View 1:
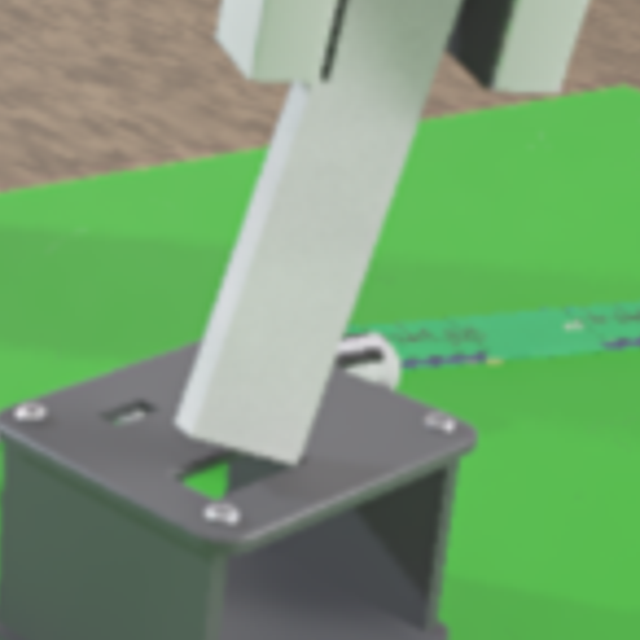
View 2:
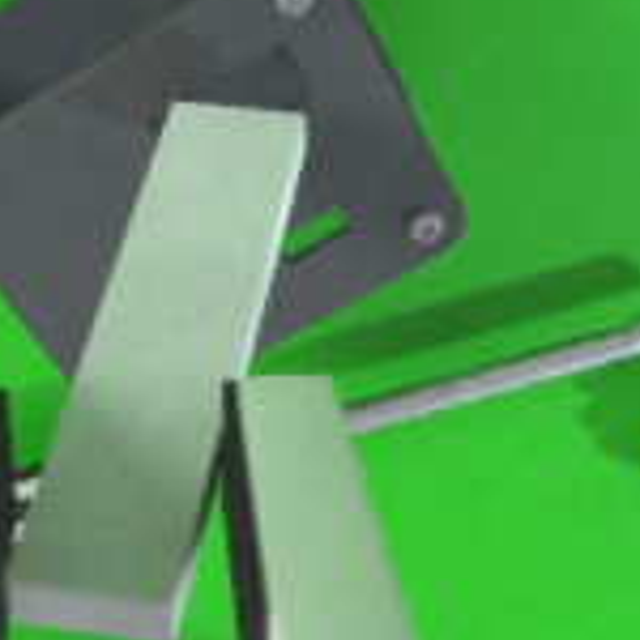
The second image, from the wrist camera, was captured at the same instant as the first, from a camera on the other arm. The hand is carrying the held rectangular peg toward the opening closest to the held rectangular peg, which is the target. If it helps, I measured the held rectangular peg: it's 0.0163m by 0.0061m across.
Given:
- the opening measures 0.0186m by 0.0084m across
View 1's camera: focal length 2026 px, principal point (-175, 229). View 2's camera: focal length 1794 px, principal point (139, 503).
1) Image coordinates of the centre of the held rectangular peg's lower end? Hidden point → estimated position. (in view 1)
(236, 443)
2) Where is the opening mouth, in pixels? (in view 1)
(238, 466)
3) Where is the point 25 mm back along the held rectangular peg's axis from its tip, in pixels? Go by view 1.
(295, 274)
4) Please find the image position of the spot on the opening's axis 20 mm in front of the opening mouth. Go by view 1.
(250, 335)
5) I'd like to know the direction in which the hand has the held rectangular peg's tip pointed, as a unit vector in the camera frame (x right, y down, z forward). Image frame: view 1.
[-0.30, 0.94, 0.14]
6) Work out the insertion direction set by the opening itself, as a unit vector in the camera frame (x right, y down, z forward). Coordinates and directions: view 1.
[-0.01, 0.93, 0.36]
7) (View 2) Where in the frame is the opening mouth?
(233, 110)
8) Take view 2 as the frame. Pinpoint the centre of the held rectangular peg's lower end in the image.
(239, 128)
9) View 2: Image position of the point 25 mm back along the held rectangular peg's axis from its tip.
(199, 257)
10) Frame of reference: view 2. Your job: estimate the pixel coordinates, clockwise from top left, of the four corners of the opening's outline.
(152, 122), (283, 44), (314, 98), (185, 173)
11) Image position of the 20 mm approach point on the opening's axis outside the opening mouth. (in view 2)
(256, 186)
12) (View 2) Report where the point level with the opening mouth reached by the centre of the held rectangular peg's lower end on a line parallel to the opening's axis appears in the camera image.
(235, 117)
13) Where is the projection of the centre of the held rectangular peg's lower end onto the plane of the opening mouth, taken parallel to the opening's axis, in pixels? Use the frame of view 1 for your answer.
(234, 463)
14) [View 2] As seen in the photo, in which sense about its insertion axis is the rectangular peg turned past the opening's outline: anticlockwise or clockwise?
clockwise
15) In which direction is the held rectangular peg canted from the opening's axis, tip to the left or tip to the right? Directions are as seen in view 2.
Right
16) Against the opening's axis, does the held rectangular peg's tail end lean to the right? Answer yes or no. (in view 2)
No
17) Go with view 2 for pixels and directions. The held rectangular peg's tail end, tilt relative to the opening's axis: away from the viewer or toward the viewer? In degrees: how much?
4.6° away
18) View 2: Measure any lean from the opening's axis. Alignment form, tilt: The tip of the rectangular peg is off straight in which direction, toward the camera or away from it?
The tip is off straight by 4.6° toward the camera.
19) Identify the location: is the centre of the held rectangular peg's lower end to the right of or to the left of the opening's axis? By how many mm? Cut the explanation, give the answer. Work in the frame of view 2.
0.0 mm
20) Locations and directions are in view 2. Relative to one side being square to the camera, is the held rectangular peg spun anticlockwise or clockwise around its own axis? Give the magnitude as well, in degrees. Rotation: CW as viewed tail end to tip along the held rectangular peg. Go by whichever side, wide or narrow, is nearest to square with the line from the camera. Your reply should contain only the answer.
13.8° anticlockwise
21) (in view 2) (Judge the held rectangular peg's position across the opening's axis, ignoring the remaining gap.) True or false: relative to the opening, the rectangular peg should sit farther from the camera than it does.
False
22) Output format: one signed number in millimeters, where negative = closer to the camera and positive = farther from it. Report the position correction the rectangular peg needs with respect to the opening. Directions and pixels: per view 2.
-0.9
